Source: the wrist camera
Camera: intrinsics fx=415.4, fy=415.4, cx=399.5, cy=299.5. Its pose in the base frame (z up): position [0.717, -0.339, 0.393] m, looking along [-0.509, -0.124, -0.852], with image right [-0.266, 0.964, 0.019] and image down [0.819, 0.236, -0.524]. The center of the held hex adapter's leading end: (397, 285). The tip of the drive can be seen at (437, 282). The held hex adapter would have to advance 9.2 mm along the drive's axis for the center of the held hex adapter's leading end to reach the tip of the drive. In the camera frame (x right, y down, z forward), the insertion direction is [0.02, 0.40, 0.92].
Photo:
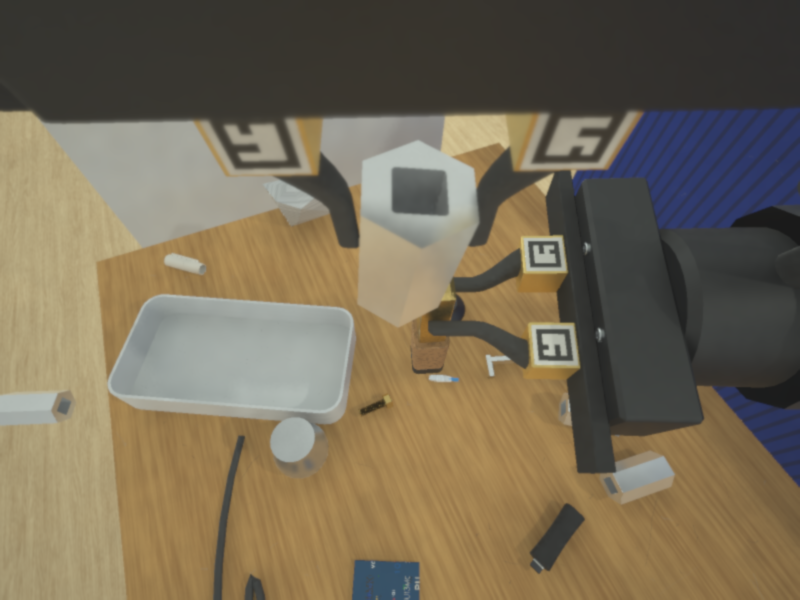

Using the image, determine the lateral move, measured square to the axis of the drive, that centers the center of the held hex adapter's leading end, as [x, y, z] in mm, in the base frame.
[-8.7, 12.2, 1.3]
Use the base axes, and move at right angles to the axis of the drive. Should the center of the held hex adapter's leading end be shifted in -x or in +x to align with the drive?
-x
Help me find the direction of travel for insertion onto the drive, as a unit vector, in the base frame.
[-0.14, 0.00, -0.99]
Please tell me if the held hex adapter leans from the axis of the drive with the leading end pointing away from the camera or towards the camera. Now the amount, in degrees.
towards, 1 deg
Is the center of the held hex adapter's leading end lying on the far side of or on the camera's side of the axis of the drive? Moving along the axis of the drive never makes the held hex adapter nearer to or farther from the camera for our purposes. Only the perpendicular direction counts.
camera's side
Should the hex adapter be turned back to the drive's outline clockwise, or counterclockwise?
counterclockwise
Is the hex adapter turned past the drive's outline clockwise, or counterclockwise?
clockwise
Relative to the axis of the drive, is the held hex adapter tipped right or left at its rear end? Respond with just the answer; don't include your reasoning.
right
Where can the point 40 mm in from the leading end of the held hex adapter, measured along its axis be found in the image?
(414, 215)
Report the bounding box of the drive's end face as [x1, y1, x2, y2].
[421, 269, 453, 296]
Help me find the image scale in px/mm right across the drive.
2.8
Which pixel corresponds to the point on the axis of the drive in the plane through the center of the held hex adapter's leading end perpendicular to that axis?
(439, 270)
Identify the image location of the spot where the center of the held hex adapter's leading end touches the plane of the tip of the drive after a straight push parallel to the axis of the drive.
(398, 296)
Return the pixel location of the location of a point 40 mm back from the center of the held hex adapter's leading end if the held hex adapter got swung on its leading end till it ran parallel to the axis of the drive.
(394, 215)
